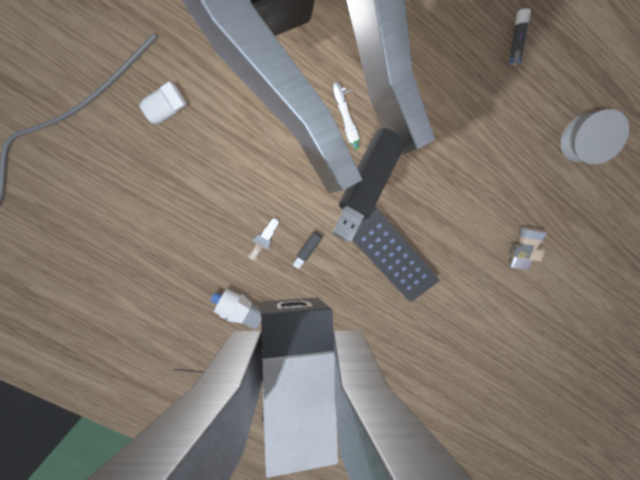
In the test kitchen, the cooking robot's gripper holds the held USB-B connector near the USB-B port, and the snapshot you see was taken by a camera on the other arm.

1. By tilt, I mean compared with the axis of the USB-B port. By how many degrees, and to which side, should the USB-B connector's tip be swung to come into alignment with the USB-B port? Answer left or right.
29 degrees, right
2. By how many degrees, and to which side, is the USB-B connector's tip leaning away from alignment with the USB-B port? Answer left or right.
29 degrees, left
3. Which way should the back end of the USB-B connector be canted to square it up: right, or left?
It should be canted left.
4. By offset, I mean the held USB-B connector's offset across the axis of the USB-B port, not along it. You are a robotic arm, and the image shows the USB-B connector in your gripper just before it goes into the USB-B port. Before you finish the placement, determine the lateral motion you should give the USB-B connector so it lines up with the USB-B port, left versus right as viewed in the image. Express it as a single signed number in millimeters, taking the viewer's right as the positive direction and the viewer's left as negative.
-17.8 mm
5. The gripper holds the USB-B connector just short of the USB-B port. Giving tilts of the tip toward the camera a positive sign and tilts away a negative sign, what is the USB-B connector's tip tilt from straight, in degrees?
+7°
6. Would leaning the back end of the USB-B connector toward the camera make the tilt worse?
No
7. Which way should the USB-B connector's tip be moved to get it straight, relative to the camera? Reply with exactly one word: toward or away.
away
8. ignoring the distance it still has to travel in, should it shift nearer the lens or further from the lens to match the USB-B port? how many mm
nearer the lens, 22.4 mm
